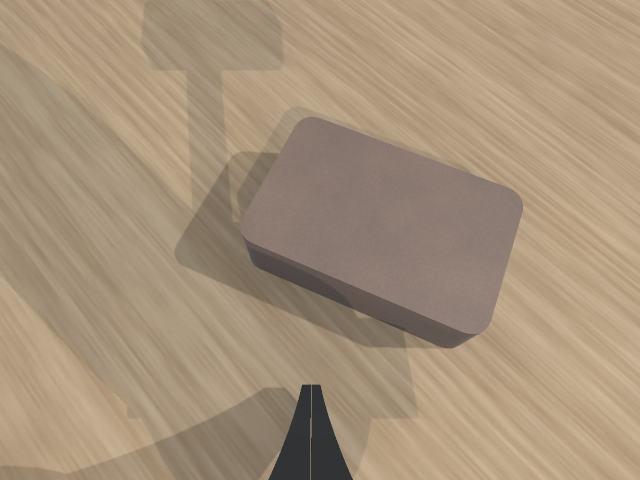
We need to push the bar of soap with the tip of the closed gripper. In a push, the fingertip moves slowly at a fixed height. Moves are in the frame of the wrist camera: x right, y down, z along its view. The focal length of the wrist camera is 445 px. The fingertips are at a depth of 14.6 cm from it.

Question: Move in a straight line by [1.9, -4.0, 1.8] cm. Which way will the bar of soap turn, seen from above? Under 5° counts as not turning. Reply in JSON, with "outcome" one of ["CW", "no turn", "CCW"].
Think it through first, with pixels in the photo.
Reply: The push goes from [311, 399] to [364, 274].
In the photo, it goes mostly up.
The center of mass is at [378, 229]. Projected to the push's height, it's at [376, 236].
The push's line passes through the center of mass.
Pushing up, through the center of mass, slides it with almost no turn.
Answer: {"outcome": "no turn"}
